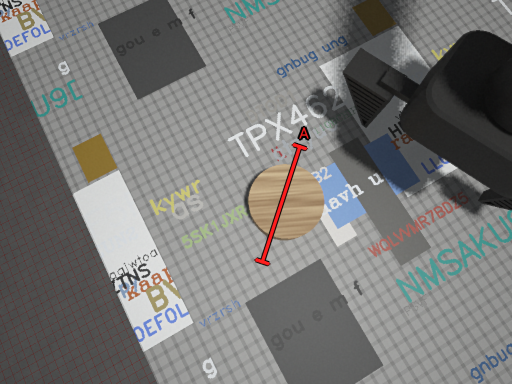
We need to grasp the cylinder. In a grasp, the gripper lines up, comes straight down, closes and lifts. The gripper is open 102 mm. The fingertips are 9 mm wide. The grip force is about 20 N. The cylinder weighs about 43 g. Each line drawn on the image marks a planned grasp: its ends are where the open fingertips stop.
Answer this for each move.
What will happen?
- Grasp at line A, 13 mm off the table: It's held firmly, and lifts cleanly.
